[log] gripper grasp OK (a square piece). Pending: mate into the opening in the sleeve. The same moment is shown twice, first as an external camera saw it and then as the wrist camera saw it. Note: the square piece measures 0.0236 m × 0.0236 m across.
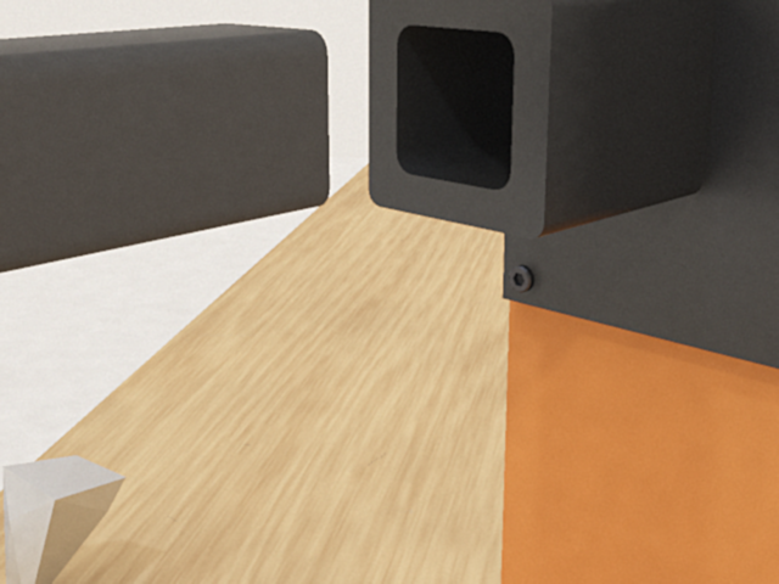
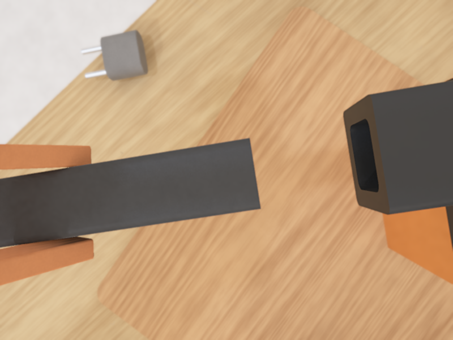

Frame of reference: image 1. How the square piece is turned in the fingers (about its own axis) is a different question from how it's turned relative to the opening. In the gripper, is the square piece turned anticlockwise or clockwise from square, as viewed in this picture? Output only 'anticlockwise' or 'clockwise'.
anticlockwise
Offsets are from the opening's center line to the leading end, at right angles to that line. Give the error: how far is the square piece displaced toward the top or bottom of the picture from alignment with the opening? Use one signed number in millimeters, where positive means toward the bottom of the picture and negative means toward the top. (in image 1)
-2.8 mm
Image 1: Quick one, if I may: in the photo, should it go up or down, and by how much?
Down, 2.8 mm
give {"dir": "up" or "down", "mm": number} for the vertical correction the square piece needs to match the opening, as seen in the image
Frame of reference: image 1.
{"dir": "down", "mm": 2.8}
